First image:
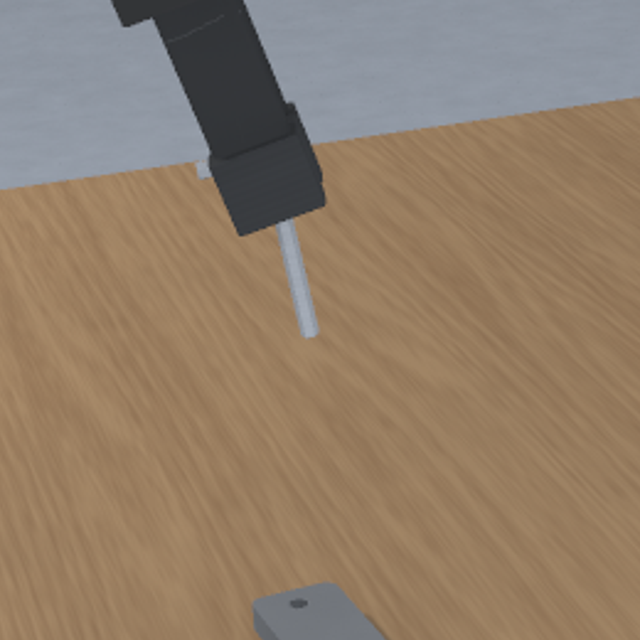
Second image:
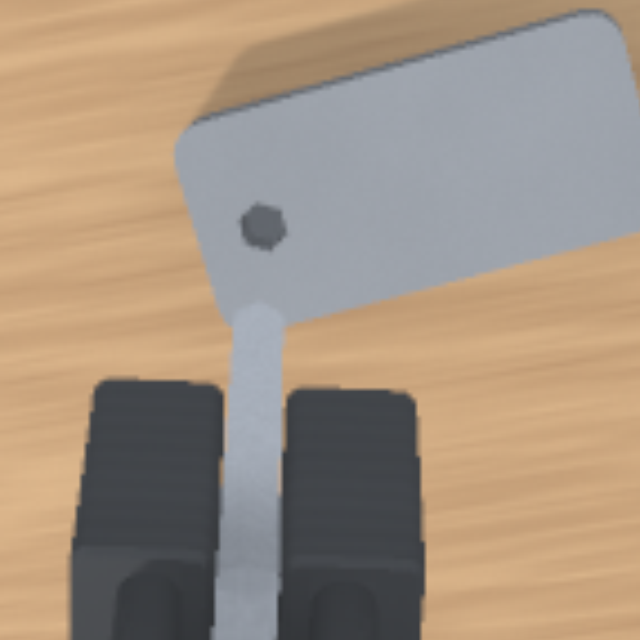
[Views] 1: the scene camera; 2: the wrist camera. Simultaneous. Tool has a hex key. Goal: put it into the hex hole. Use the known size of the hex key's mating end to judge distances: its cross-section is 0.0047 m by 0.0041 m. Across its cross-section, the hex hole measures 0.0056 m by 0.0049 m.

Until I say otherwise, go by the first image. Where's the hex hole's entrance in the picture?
(298, 603)
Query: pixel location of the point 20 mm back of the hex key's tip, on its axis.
(294, 266)
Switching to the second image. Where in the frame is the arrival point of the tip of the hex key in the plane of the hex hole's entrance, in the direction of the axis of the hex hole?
(338, 168)
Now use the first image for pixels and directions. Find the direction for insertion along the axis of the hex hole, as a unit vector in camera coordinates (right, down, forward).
[0.06, 0.91, 0.41]
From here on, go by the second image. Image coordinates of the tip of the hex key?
(258, 326)
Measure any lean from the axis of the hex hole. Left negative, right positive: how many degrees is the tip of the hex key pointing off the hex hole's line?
-5.3°
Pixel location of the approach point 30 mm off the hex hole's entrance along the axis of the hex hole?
(232, 279)
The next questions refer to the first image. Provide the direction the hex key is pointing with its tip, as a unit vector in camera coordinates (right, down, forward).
[0.21, 0.84, 0.49]
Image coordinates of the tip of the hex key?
(310, 334)
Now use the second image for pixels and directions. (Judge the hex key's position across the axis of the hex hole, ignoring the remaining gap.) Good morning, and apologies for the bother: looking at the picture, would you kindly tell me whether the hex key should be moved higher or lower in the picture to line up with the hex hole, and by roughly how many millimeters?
Lower, by 6.9 mm
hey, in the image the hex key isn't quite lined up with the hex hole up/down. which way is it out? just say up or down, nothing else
up
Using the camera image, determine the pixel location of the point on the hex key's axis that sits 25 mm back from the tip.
(253, 450)
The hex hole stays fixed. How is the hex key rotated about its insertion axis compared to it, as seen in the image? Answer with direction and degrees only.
clockwise 19.4 degrees
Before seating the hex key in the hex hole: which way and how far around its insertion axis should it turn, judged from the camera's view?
counterclockwise 19.4°
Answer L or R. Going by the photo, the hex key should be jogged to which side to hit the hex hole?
L
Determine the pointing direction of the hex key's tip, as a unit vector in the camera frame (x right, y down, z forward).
[0.00, -0.43, 0.90]
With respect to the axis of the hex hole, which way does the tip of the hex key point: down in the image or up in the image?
up
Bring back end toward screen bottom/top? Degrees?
Toward screen top, 9.1°
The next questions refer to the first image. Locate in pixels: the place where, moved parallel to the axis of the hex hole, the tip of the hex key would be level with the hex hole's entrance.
(327, 616)
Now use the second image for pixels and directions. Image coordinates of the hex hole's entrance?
(263, 227)
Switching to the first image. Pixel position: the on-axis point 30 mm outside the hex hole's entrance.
(292, 505)
